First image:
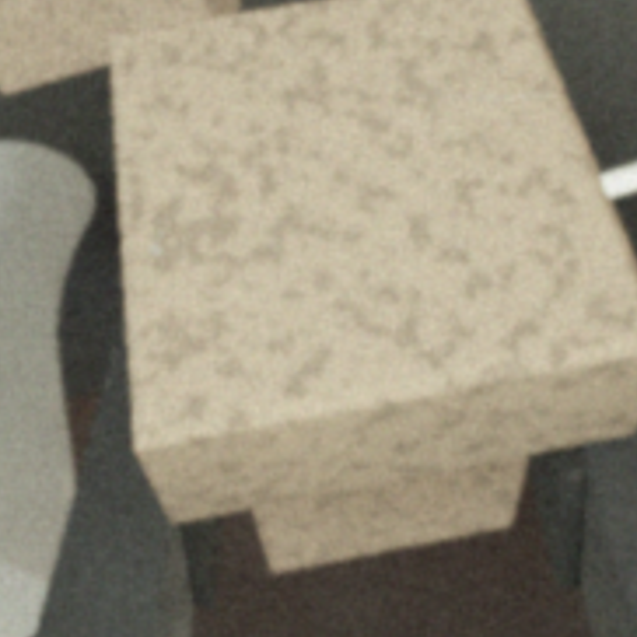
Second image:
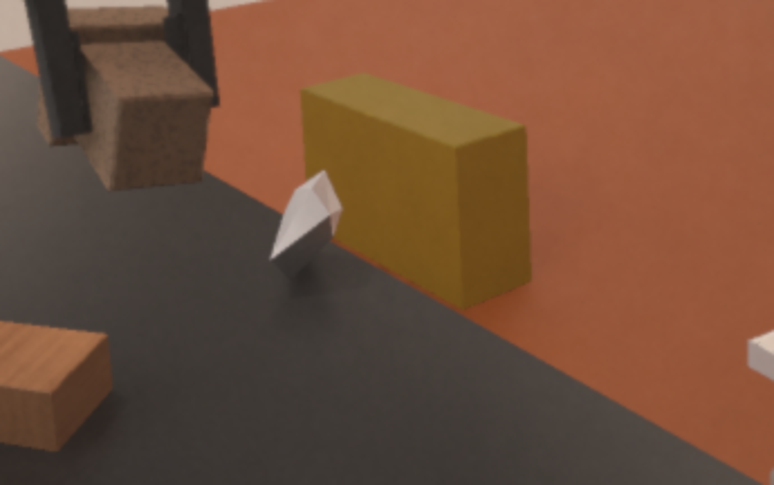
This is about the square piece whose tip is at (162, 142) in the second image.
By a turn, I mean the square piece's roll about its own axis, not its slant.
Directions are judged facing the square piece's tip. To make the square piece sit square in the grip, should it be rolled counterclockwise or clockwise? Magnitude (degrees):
counterclockwise, 8°

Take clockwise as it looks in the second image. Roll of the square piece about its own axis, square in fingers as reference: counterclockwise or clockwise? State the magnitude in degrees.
clockwise, 8°
